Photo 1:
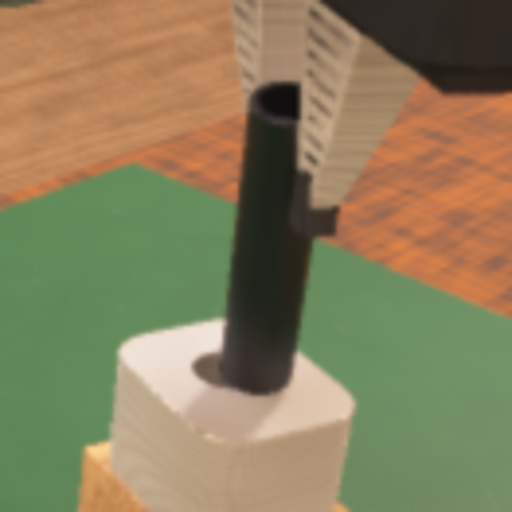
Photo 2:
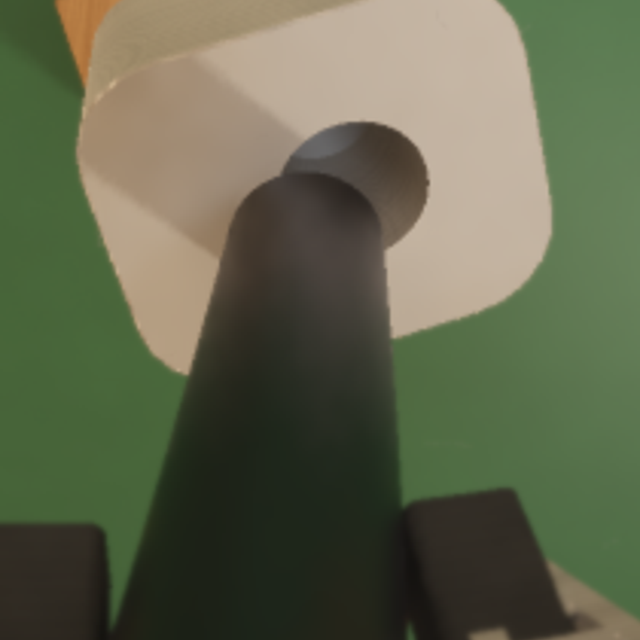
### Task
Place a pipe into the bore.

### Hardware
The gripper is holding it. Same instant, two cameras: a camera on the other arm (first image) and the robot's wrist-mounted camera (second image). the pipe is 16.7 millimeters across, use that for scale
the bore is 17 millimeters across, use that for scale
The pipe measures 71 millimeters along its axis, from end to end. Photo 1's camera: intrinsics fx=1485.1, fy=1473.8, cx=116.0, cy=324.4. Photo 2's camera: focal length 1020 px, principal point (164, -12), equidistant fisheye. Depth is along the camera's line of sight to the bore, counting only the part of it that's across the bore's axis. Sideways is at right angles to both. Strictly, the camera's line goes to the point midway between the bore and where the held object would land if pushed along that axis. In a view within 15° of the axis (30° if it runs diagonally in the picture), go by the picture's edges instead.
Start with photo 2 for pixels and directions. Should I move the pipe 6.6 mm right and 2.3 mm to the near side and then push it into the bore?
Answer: No. Swing the pipe's tail end 8.0° right and 8.7° to the far side, pivoting on its tip. Then make that move, and push it straight in.

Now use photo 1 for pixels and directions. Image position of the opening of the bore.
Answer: (228, 370)

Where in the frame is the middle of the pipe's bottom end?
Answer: (255, 370)

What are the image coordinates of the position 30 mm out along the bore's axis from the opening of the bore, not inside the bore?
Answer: (245, 253)

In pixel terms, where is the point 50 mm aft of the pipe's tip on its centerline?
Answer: (279, 189)

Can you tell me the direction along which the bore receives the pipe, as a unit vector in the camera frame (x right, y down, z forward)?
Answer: [-0.09, 0.87, 0.48]

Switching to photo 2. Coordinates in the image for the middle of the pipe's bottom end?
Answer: (305, 244)

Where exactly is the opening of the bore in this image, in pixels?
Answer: (353, 193)

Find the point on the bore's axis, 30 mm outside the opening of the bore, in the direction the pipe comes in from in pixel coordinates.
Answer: (419, 354)

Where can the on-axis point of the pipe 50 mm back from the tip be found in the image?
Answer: (271, 558)

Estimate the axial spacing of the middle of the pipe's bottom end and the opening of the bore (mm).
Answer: 2.9 mm

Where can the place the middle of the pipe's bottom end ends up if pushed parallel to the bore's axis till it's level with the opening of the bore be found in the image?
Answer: (301, 231)

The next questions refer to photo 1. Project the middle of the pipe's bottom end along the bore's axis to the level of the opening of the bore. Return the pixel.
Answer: (254, 381)
